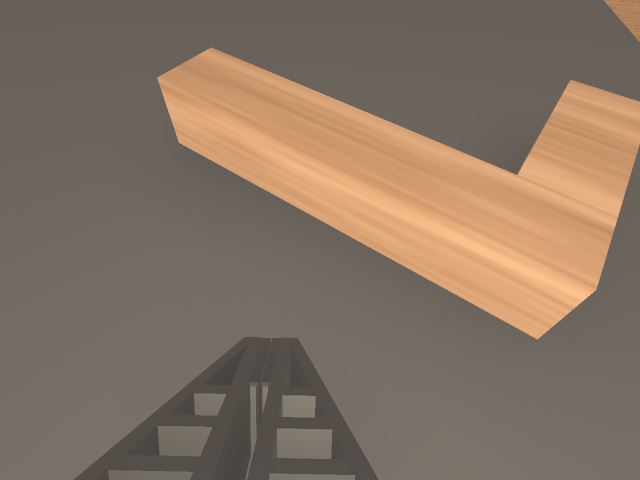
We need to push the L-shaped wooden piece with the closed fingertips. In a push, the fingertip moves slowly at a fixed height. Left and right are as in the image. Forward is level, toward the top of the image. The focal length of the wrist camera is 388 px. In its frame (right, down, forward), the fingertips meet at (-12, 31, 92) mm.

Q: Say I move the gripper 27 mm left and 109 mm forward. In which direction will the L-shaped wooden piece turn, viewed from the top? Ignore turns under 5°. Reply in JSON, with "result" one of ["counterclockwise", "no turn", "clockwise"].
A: {"result": "clockwise"}

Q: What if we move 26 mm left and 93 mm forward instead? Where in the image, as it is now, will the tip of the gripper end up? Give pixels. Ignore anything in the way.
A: (220, 125)

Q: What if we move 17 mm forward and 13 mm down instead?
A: (279, 326)

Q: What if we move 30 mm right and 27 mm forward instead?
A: (383, 275)
